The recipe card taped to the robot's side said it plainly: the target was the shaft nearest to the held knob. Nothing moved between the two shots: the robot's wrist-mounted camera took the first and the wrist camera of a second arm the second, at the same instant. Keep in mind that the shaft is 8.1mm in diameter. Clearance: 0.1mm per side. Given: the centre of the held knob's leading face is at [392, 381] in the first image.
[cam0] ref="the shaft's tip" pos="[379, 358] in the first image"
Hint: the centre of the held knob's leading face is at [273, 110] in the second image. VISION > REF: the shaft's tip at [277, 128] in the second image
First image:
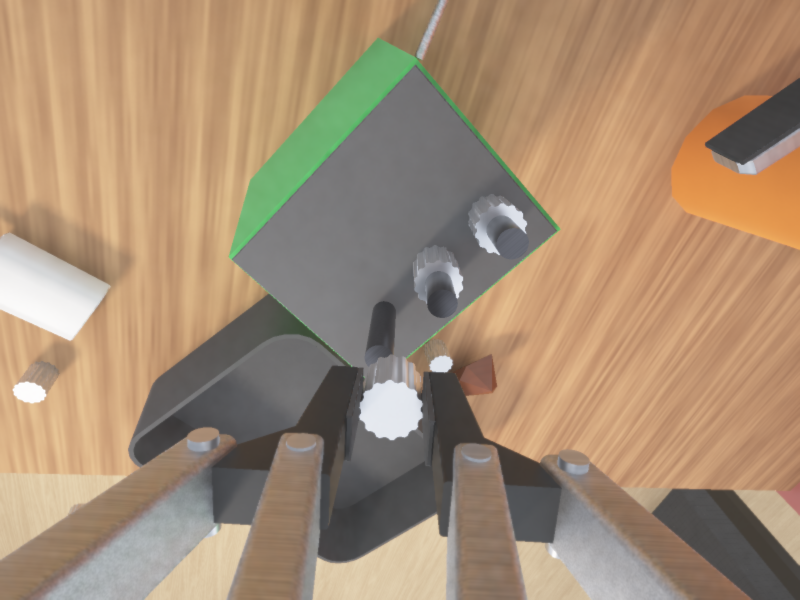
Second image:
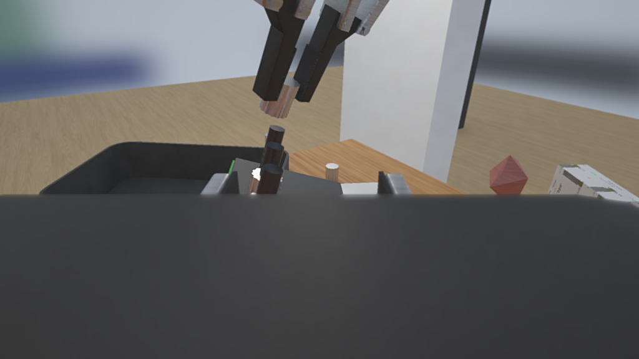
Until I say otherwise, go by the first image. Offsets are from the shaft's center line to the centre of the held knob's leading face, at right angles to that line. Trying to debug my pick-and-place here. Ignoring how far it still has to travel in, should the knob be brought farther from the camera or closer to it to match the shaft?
Closer
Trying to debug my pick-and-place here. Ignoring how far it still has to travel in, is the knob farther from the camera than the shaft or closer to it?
Farther
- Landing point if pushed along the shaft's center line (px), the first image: [393, 364]
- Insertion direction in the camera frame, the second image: [-0.29, 0.86, 0.43]
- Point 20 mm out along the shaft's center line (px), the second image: [287, 90]
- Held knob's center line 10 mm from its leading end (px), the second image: [280, 92]
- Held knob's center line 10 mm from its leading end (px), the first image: [391, 397]
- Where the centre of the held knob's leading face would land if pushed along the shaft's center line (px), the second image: [269, 127]
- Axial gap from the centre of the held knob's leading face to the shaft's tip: 8.8 mm
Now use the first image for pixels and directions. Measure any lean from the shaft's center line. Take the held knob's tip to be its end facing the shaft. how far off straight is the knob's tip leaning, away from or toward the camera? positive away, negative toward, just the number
+8.7°
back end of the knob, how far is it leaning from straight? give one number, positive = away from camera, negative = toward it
-8.7°
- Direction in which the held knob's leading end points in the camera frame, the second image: [-0.40, 0.77, 0.49]
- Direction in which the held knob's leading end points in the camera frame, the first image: [0.01, -0.22, 0.97]
